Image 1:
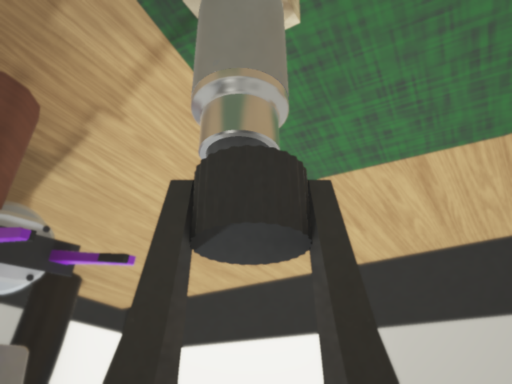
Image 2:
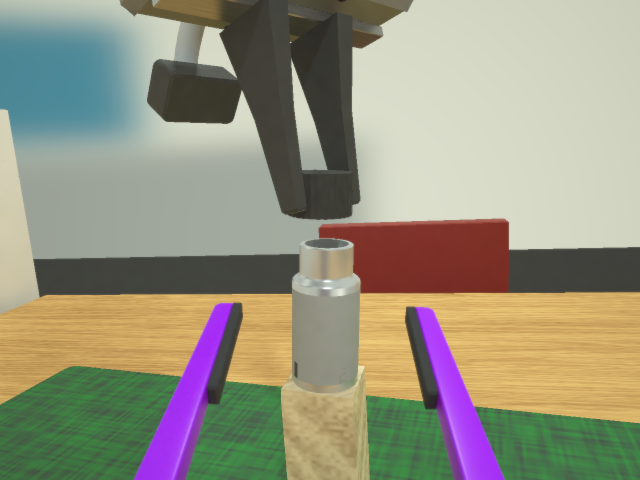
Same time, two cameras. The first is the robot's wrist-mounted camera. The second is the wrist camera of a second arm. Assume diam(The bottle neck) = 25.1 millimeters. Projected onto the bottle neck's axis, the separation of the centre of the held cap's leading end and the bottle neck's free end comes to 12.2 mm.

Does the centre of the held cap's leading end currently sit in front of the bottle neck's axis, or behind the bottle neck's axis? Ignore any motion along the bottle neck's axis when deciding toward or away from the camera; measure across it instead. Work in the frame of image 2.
Behind
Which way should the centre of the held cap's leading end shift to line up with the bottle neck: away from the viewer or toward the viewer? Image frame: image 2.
Toward
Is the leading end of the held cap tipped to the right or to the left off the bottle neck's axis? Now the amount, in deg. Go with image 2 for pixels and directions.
0°
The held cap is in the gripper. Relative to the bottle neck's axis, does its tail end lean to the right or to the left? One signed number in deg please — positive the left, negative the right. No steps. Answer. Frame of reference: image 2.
0
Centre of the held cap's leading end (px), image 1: (250, 176)
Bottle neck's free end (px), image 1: (239, 155)
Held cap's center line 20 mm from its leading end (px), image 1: (250, 245)
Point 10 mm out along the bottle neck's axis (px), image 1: (238, 184)
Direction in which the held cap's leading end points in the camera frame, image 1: [0.00, -0.88, 0.47]
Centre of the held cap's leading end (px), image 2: (319, 214)
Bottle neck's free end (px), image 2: (326, 243)
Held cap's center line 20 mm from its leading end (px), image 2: (320, 172)
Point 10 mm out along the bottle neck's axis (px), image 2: (326, 222)
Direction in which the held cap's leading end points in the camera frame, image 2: [-0.01, 0.98, 0.20]
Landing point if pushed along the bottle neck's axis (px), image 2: (319, 239)
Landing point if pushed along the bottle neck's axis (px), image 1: (250, 140)
